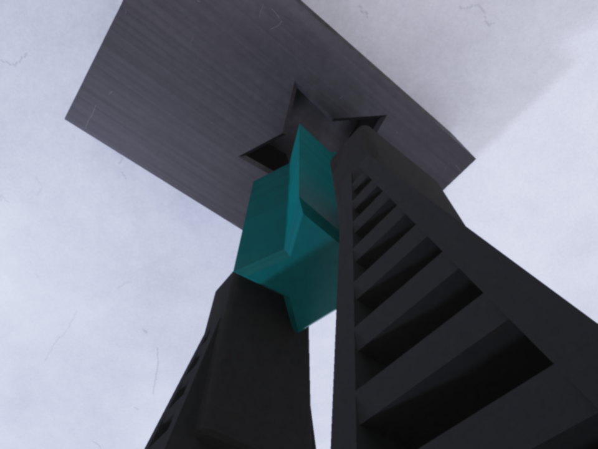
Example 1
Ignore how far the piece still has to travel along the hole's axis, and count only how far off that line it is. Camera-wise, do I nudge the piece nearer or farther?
nearer
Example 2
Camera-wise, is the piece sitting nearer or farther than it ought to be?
farther
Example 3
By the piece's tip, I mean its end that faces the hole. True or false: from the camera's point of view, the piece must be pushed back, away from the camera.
False
